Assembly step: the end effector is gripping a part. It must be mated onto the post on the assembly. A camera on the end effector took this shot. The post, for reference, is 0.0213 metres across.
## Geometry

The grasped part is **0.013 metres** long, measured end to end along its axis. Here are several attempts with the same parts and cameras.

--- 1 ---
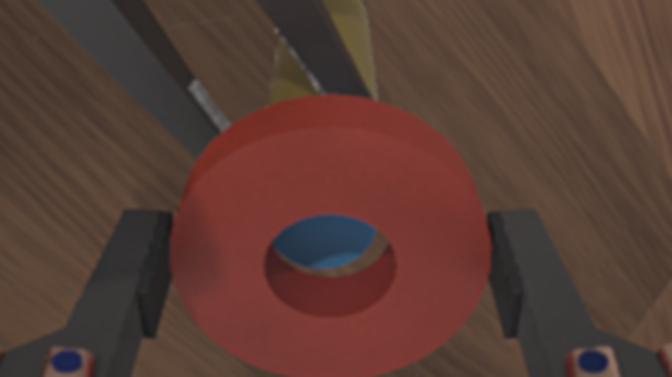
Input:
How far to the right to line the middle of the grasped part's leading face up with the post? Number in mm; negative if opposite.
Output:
-1.7
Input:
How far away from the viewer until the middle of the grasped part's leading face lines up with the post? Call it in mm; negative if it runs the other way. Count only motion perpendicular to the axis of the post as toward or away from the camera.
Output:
+1.0
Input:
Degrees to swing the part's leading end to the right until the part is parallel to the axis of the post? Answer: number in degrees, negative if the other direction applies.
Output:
0
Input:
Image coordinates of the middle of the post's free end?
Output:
[321, 225]
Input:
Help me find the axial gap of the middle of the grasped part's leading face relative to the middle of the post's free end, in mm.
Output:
2.4

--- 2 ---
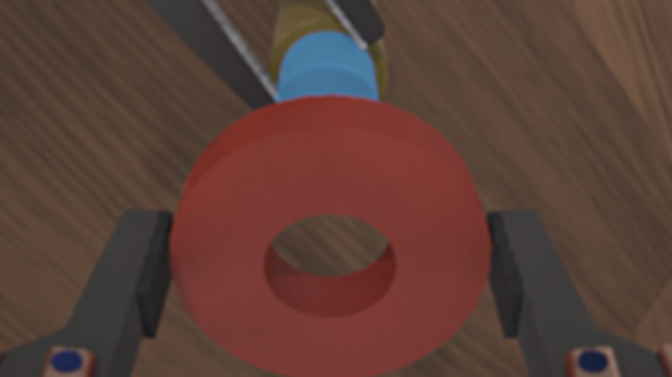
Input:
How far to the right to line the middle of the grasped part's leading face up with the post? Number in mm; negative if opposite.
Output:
-0.7
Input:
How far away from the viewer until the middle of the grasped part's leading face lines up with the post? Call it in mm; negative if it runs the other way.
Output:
-16.4
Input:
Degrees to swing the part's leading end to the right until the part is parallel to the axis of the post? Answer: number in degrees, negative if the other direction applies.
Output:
0
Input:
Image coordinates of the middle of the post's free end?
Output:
[327, 116]
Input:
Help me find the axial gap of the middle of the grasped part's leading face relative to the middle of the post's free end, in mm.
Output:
16.6

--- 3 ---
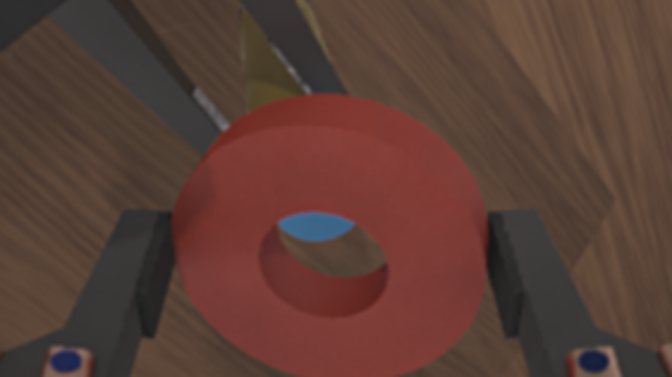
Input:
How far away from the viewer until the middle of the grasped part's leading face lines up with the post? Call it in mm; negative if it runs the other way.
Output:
+14.3
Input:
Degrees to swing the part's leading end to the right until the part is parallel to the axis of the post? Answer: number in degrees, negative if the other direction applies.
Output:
-19
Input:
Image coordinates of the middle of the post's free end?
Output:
[319, 203]
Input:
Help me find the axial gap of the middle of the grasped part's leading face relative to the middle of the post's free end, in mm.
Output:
31.4

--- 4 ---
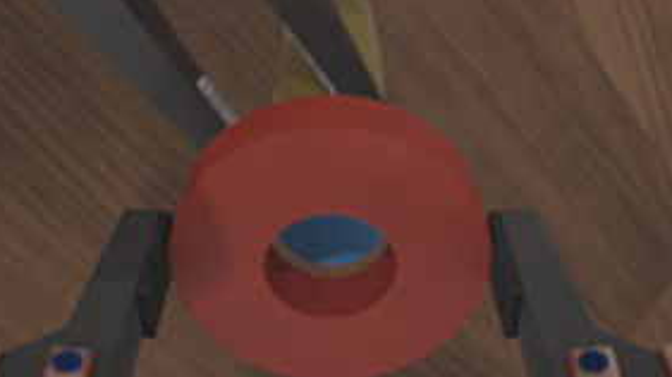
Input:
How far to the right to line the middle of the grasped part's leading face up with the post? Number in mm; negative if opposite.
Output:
0.0
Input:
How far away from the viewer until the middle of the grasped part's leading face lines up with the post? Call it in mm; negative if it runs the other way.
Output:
0.0
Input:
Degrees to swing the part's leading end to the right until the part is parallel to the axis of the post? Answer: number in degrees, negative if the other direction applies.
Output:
0
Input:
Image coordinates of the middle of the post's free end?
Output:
[330, 221]
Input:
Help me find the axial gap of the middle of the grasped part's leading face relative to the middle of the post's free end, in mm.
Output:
2.3

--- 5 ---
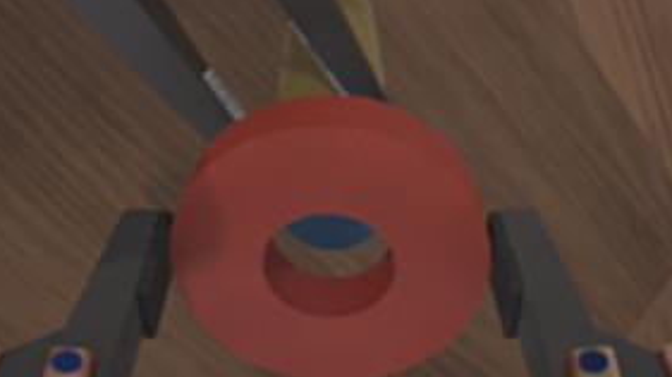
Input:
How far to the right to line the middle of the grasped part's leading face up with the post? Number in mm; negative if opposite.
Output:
0.0
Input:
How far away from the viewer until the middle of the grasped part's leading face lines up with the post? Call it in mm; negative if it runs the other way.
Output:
+0.6
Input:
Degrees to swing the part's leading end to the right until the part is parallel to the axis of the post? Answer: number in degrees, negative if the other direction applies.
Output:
-3
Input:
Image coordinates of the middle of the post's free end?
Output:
[332, 207]
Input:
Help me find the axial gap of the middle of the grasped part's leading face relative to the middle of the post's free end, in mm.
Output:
8.6

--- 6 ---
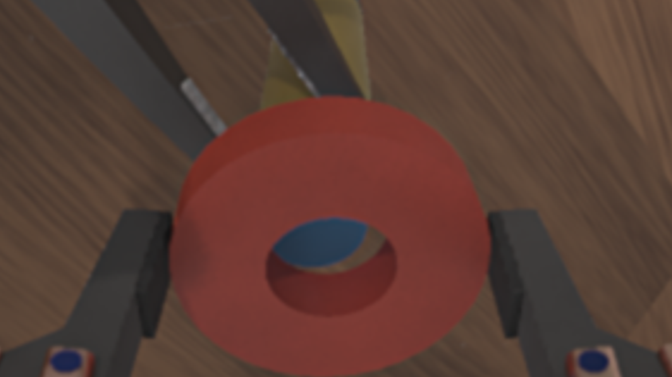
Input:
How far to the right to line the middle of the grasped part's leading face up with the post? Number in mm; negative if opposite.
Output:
-2.9
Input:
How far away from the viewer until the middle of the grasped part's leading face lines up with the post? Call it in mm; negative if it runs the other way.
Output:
+1.1
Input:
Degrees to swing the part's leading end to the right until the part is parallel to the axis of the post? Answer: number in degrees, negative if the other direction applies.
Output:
+4
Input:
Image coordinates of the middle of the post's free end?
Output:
[312, 224]
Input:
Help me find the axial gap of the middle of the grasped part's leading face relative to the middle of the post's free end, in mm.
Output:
2.5

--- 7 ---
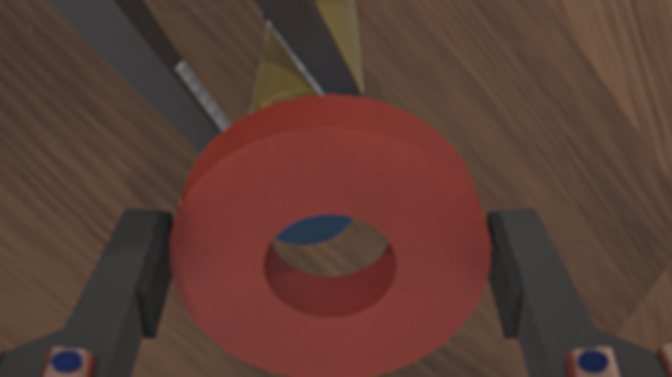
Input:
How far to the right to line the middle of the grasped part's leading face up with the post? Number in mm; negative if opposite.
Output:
-5.4
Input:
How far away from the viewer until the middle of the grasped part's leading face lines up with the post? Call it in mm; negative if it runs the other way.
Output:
-0.9
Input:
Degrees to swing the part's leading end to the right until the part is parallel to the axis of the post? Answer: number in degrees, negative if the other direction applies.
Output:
0
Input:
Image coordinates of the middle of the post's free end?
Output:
[302, 201]
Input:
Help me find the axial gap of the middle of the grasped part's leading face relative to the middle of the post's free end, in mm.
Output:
7.8

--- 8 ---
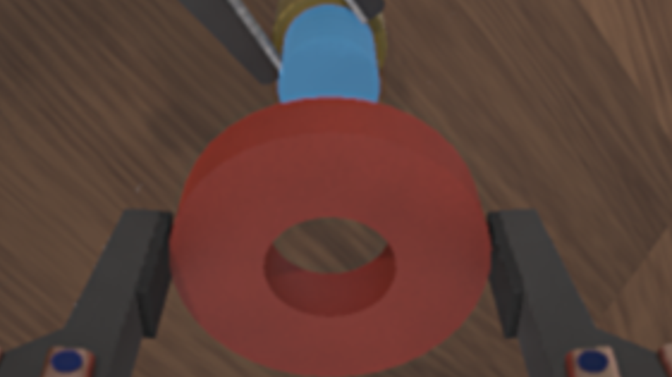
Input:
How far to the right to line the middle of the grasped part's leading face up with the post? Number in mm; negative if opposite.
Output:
-0.3
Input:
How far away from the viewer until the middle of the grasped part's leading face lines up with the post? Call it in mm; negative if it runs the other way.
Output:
-16.8
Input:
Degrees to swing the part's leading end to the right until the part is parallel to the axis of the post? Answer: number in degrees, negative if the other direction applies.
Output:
0
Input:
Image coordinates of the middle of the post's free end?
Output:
[328, 87]
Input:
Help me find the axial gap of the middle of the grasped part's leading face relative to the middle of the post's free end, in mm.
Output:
27.7
